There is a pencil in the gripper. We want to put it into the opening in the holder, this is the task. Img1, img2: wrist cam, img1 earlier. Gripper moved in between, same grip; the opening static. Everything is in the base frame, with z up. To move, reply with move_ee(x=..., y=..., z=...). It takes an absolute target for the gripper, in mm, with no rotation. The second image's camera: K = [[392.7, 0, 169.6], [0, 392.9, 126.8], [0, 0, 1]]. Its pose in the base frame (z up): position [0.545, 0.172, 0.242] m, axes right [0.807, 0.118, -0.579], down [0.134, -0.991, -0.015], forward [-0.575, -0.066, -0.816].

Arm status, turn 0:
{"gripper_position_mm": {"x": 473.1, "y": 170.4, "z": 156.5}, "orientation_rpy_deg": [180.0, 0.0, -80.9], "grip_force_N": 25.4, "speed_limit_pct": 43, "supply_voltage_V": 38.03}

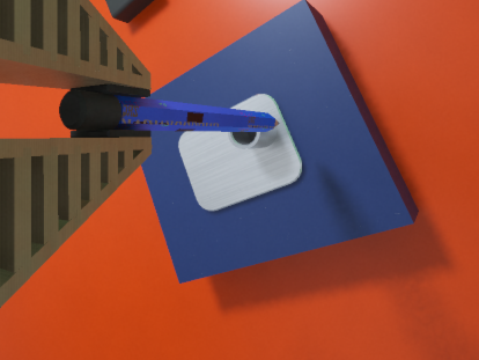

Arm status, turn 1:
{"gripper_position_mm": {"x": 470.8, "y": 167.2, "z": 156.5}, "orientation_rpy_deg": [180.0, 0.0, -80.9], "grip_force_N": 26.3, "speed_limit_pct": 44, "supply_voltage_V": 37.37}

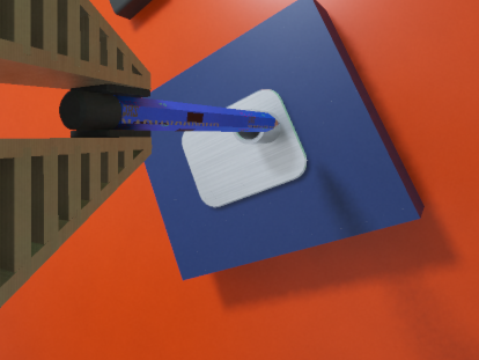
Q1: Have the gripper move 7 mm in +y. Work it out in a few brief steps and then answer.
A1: Now at {"x": 470.8, "y": 167.2, "z": 156.5}
Move by {"x": 0.0, "y": 7.0, "z": 0.0}
x: 470.8 + 0.0 = 470.8
y: 167.2 + 7.0 = 174.2
z: 156.5 + 0.0 = 156.5
Answer: move_ee(x=470.8, y=174.2, z=156.5)
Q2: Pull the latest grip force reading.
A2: 26.3 N
